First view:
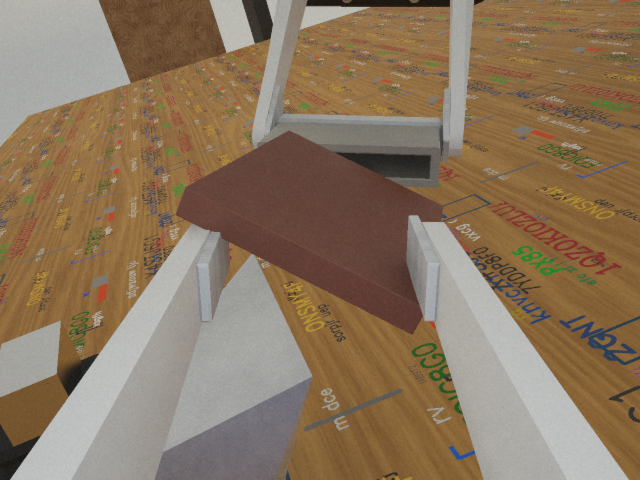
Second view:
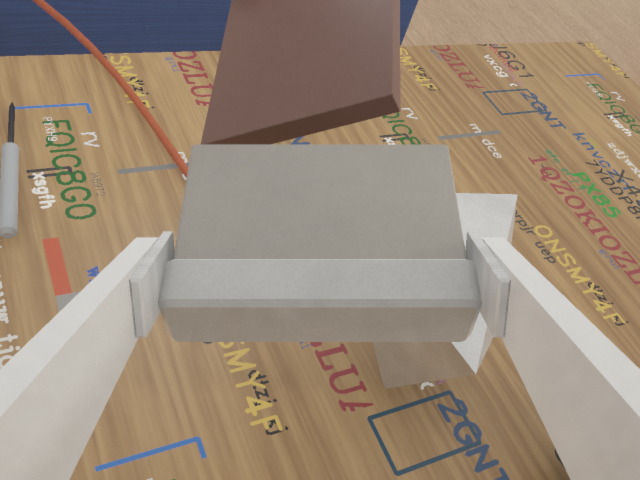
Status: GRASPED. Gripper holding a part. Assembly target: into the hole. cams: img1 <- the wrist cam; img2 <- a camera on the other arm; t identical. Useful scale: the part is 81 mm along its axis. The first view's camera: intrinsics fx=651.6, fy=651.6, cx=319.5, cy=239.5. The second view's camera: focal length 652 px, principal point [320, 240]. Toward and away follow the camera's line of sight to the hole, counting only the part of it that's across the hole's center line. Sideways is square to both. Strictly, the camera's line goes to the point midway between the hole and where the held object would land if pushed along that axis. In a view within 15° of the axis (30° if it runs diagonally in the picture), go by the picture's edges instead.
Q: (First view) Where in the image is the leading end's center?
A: [361, 176]
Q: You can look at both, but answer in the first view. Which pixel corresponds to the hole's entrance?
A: [346, 164]
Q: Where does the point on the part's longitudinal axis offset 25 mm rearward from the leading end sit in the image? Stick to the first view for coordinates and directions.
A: [347, 195]
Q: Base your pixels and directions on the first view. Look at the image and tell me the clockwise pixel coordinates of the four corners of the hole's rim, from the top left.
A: [265, 150], [431, 156], [429, 179], [266, 172]
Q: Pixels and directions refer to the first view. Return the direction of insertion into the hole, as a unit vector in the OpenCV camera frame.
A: [0.15, -0.36, 0.92]
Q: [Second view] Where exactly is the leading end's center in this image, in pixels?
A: [296, 129]
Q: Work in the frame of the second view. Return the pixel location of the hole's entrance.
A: [319, 164]
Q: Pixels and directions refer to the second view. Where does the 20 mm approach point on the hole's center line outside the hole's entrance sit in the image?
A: [319, 108]
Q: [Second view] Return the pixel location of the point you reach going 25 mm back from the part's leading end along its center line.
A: [303, 62]
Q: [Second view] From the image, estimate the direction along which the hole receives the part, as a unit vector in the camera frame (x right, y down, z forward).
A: [0.00, 0.80, -0.60]
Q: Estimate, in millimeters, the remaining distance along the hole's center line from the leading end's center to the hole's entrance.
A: 13 mm
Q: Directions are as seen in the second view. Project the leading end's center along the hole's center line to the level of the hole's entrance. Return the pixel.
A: [294, 165]
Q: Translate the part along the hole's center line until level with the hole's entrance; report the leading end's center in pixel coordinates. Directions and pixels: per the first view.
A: [365, 166]
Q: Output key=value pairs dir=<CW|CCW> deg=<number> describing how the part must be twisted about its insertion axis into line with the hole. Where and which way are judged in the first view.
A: dir=CCW deg=23
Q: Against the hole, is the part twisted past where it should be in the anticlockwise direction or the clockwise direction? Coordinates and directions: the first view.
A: clockwise
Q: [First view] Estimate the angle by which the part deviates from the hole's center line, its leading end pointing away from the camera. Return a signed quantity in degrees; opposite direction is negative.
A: 2
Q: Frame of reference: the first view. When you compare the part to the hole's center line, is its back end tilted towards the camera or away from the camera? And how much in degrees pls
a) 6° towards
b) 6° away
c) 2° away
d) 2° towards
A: d
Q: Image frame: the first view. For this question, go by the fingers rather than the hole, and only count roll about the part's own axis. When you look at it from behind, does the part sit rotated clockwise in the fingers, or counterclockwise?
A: clockwise
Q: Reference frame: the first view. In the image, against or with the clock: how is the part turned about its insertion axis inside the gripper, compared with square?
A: with the clock
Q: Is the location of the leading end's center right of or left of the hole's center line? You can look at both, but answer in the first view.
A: Right
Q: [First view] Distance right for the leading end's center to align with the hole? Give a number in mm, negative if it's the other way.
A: -6
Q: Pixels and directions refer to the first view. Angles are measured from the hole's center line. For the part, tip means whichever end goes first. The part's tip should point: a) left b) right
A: a
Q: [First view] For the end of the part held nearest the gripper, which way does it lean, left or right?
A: left
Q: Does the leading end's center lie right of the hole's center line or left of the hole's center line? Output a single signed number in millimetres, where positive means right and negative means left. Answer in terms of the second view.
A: -6
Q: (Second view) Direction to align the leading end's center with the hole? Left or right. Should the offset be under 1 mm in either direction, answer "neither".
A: Right
